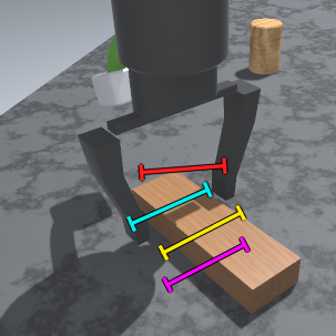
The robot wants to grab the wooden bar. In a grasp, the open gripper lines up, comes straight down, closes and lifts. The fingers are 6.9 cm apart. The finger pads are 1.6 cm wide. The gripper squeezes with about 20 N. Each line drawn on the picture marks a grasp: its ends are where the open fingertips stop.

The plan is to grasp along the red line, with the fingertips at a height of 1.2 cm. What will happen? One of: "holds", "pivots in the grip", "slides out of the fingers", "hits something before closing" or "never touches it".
never touches it
